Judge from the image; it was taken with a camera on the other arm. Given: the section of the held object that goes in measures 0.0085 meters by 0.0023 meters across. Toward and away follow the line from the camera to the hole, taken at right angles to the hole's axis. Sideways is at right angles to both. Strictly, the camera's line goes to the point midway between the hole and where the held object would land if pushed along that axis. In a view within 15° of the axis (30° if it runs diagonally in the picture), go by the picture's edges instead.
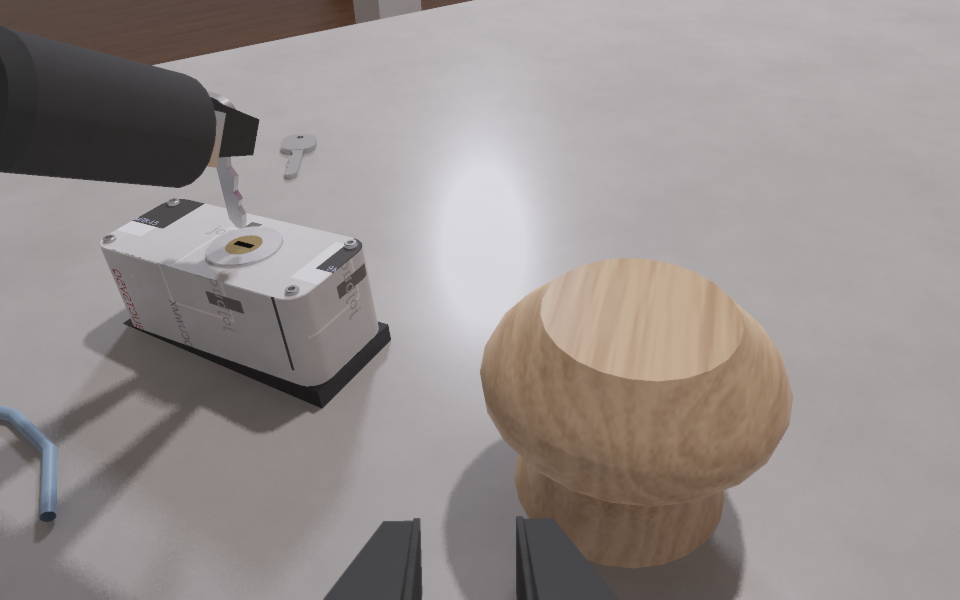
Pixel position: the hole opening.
(244, 244)

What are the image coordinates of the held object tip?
(241, 226)

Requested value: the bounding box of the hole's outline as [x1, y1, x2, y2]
[232, 240, 255, 248]

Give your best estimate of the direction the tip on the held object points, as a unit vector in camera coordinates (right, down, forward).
[0.02, 0.80, 0.60]

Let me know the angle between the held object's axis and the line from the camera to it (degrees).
61°

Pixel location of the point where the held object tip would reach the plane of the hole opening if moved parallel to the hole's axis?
(245, 242)

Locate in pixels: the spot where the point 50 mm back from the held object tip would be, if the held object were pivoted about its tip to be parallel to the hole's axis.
(203, 101)

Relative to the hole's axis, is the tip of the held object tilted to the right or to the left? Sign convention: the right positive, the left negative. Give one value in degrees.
-3

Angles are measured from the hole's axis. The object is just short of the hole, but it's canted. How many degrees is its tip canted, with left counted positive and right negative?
+3°

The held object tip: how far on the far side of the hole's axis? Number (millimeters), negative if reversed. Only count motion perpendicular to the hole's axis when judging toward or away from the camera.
+1

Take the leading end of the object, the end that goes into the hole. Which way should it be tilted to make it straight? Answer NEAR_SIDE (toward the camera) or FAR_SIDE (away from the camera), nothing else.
NEAR_SIDE

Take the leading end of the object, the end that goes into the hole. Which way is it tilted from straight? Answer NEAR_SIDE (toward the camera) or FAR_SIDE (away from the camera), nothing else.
FAR_SIDE
